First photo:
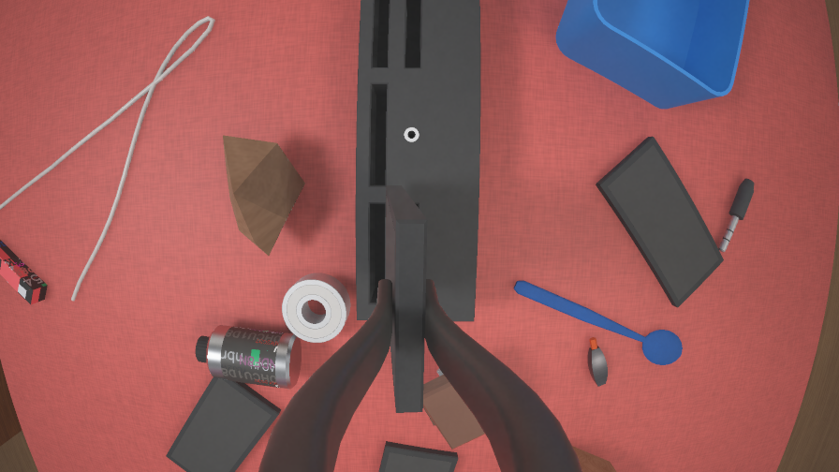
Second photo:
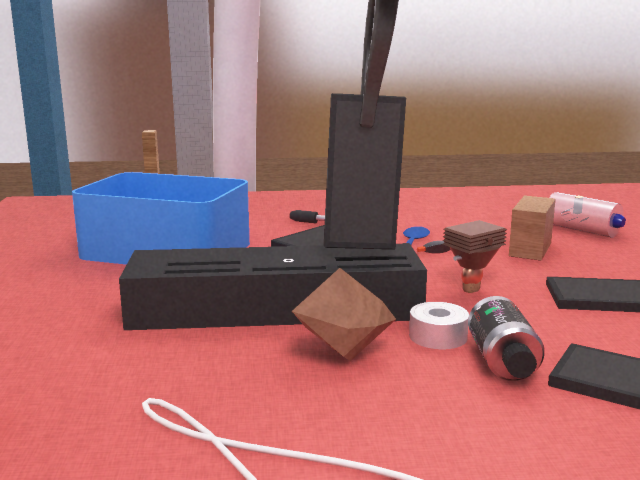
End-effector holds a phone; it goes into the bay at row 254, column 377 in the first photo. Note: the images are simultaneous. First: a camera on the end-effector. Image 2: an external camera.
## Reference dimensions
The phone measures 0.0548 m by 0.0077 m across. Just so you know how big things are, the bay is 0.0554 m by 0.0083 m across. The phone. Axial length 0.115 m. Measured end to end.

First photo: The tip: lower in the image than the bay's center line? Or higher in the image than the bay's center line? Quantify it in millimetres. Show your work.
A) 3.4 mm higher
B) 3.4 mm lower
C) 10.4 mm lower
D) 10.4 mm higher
Tip at (393, 238), bay at (377, 254)
Gap along the axis ≈ 11.6 mm
Pushed straight in, it lands at (394, 235)
Its miss has a component of 19.1 px up in the image
Scale that way ≈ 1.83 px/mm
Offset = 19.1 / 1.83 = 10.4 mm
=> D
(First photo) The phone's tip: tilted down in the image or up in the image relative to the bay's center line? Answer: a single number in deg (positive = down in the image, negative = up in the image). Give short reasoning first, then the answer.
Tip at (393, 238)
50 mm back along its center line: (398, 262)
If it were straight, that would be at (388, 256)
The difference has a component of 7.0 px down in the image
At about 2.46 px/mm, that's 7.0 / 2.46 = 2.8 mm
Its back end leans asin(2.8 / 50) = 3° that way, so its tip points up in the image
=> -3
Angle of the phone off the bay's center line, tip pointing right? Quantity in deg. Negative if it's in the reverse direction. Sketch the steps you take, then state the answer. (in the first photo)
Tip at (393, 238)
50 mm back along its center line: (398, 262)
If it were straight, that would be at (388, 256)
The difference has a component of 9.9 px right
At about 2.5 px/mm, that's 9.9 / 2.5 = 4.0 mm
Its back end leans asin(4.0 / 50) = 5° that way, so its tip points left
=> -5
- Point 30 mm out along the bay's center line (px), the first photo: (372, 265)
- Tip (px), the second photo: (359, 247)
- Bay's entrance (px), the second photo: (374, 265)
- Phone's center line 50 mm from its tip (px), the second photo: (363, 183)
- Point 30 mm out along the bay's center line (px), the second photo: (375, 227)
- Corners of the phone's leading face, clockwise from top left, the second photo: (324, 245), (392, 247), (394, 249), (325, 247)
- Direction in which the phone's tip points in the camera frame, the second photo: [-0.05, 0.98, 0.21]
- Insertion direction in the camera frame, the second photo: [0.00, 0.96, 0.30]
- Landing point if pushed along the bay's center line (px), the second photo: (359, 262)
